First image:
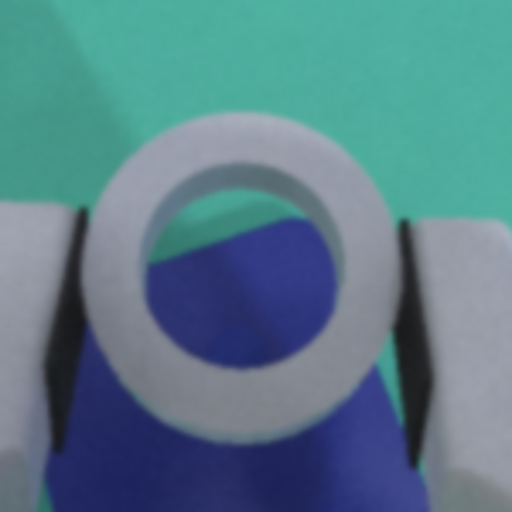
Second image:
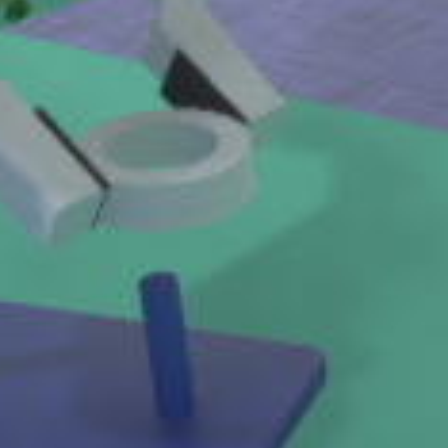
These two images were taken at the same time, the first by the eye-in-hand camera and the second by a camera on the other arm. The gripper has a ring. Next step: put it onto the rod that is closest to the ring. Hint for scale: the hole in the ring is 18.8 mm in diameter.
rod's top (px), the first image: (237, 359)
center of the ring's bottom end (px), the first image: (241, 283)
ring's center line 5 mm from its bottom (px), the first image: (241, 270)
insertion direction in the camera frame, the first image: [-0.05, 0.49, 0.87]
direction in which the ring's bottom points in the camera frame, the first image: [0.00, 0.49, 0.87]
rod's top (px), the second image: (158, 282)
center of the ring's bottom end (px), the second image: (165, 192)
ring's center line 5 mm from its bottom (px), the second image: (162, 164)
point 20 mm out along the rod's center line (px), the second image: (143, 176)
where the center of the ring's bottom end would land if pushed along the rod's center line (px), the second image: (178, 287)
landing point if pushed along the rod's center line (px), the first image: (231, 321)
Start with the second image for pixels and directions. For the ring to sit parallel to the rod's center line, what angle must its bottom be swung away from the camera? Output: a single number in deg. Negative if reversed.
1.7
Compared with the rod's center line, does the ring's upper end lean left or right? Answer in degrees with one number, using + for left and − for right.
-2.2
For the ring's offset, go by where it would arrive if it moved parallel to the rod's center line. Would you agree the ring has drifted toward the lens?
Yes
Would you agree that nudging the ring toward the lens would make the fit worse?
Yes
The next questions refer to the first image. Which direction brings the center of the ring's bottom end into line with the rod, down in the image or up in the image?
down
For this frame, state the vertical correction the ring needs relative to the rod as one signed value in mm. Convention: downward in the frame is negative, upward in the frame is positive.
-4.1 mm
